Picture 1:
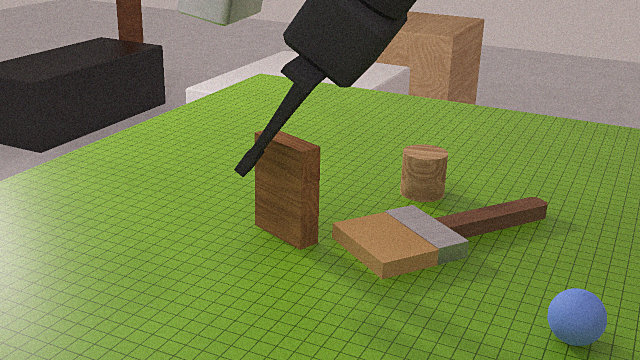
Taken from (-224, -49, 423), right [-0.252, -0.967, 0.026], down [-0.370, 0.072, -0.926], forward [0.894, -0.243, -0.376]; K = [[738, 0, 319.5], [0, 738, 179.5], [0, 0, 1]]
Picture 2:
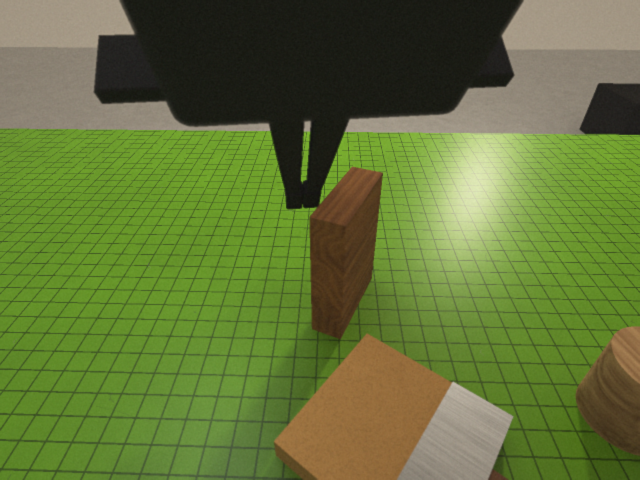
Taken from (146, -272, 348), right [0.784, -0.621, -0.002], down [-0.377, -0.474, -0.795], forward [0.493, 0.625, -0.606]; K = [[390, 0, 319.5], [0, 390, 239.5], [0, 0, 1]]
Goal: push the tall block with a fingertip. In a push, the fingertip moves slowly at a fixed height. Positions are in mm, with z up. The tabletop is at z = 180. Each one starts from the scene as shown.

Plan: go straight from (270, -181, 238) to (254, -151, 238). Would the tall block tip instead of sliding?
Yes

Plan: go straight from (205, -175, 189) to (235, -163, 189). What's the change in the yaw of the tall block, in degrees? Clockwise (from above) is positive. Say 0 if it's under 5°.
0

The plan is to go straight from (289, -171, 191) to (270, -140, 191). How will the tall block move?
It slides, and turns counterclockwise by about 25° (seen from above).

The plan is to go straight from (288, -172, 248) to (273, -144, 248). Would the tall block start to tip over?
Yes

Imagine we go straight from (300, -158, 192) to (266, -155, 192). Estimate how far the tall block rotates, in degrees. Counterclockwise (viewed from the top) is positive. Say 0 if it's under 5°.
25
